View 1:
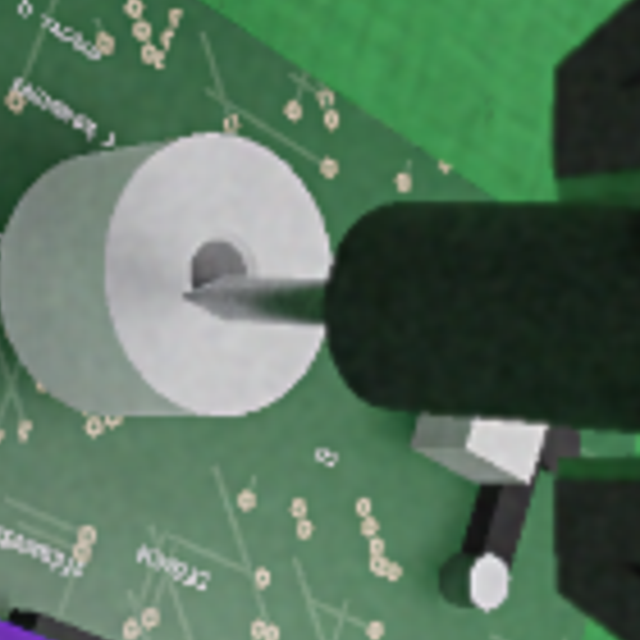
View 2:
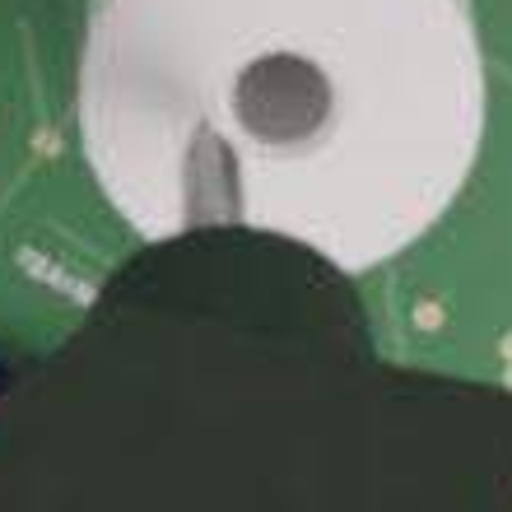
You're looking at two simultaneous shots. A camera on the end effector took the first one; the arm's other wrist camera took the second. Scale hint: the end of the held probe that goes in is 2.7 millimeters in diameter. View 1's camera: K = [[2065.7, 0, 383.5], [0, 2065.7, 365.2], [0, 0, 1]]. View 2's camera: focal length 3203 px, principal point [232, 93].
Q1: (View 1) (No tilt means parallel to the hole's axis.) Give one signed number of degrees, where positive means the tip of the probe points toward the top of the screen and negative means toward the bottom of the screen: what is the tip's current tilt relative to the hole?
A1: 4.6

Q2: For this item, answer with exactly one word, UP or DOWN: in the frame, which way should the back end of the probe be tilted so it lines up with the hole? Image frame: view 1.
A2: UP

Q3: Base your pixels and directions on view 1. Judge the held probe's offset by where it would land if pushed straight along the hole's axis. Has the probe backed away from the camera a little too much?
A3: No

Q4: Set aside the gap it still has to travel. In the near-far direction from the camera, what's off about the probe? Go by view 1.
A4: It's too near the camera.

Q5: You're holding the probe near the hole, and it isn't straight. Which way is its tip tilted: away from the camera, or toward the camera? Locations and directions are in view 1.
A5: toward

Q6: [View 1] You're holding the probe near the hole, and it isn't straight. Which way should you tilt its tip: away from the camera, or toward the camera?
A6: away
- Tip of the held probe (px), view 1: [184, 296]
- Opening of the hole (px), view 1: [223, 274]
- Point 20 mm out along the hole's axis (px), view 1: [445, 254]
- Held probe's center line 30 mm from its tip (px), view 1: [573, 315]
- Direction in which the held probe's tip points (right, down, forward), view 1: [-0.71, -0.05, 0.70]
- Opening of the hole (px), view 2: [281, 103]
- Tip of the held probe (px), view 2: [205, 120]
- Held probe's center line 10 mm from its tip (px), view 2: [216, 242]
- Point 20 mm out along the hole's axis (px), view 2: [284, 321]
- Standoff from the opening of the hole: 0.2 mm
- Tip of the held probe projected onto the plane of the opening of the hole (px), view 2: [205, 118]
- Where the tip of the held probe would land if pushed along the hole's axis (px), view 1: [183, 296]

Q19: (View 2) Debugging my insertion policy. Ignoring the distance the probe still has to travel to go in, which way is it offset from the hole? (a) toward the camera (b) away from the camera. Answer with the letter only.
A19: b

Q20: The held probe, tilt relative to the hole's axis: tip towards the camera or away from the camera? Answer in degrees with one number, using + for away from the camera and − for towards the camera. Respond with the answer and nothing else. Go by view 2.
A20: -5.1
